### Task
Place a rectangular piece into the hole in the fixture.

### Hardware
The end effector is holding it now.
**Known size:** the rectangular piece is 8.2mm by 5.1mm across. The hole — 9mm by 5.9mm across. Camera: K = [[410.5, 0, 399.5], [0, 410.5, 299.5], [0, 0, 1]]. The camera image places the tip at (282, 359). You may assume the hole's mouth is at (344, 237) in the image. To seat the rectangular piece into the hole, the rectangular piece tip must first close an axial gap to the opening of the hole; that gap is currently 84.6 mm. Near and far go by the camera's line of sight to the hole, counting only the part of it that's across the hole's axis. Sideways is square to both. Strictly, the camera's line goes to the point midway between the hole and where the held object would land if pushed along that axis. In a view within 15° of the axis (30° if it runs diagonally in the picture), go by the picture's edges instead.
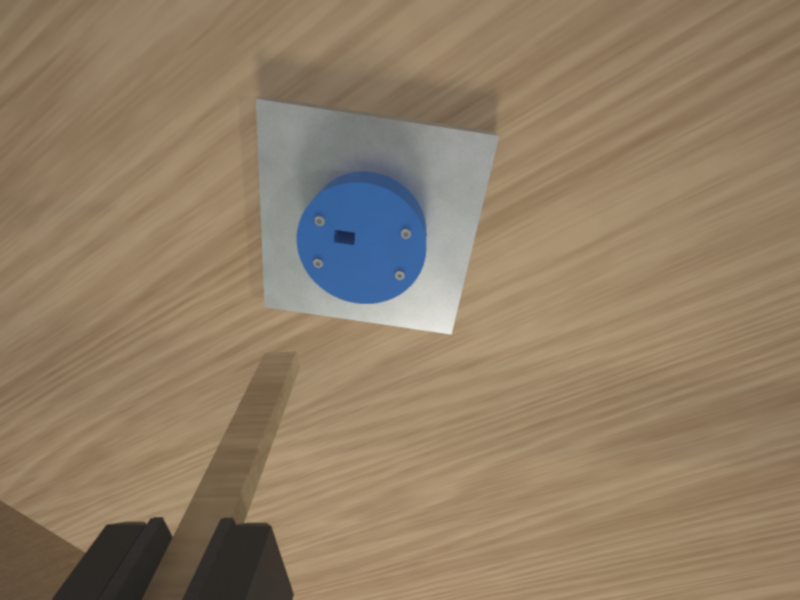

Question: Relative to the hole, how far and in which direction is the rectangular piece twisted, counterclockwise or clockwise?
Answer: It's twisted 12° counterclockwise.

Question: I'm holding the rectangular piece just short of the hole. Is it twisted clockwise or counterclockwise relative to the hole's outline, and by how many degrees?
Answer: Counterclockwise, 12 degrees.

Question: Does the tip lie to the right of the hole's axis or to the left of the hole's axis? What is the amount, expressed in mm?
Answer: 0.7 mm left

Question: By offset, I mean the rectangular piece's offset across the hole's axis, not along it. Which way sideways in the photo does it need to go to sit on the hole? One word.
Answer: right

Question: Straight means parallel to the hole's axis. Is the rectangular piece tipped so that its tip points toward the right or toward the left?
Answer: Its tip points toward the left.

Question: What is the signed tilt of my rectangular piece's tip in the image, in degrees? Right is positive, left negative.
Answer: -2°

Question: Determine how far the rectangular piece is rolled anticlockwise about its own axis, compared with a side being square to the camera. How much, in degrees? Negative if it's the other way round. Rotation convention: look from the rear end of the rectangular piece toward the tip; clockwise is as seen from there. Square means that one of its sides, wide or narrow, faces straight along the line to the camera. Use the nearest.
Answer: 30
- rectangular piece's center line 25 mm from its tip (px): (248, 439)
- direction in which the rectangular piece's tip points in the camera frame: [0.03, -0.51, 0.86]
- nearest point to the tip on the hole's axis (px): (284, 362)
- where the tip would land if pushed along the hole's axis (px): (343, 235)
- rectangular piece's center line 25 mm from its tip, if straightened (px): (243, 438)
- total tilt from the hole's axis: 2°
